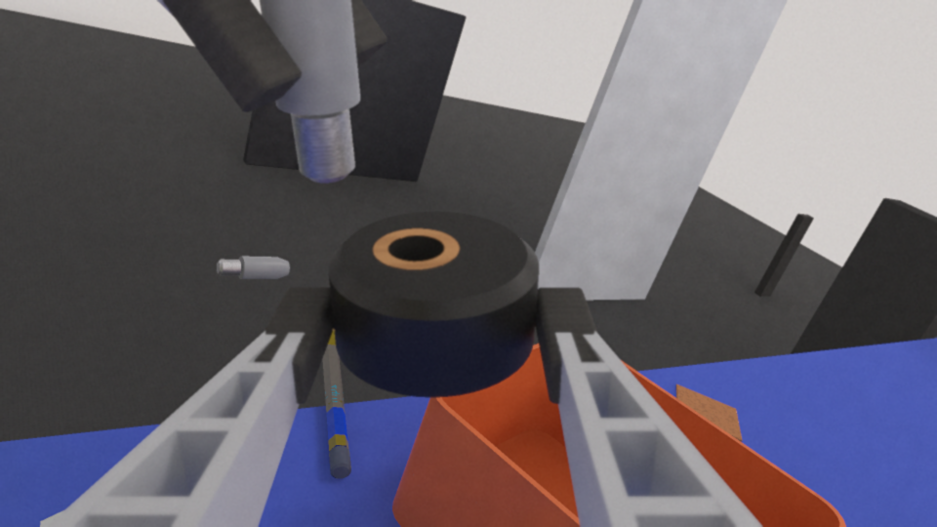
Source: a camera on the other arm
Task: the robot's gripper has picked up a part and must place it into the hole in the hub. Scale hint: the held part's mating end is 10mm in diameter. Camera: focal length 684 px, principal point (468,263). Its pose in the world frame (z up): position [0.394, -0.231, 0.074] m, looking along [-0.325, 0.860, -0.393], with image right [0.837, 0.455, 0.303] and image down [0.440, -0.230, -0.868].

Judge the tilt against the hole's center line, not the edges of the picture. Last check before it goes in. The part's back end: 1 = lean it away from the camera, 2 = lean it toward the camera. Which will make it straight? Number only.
1

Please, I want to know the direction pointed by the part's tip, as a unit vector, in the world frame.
[0.21, 0.27, -0.94]

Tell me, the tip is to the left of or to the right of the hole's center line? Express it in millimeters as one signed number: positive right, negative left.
-15

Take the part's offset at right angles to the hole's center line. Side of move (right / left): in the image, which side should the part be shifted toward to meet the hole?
Right

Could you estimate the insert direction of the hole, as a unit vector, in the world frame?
[0.21, 0.21, -0.95]

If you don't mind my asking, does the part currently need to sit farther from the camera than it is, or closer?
closer

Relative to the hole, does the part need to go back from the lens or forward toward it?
Forward toward the lens, 11 mm.

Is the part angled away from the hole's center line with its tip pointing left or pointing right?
Right

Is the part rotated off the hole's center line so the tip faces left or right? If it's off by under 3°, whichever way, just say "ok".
ok

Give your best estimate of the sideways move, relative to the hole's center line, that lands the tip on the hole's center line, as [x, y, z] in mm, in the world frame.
[18.4, -0.2, 4.1]

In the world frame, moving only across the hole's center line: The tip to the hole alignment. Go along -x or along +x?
+x
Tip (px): (328,174)
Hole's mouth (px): (416,248)
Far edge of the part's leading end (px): (328,166)
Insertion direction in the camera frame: [-0.01, 0.87, 0.49]
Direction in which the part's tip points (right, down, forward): [0.01, 0.84, 0.54]
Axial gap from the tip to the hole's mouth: 10 mm
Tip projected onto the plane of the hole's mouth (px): (332,224)
